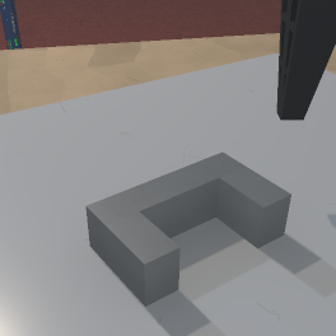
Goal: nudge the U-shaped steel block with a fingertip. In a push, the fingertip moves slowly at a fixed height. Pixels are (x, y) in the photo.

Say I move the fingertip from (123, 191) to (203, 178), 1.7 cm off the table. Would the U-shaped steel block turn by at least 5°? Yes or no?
Yes
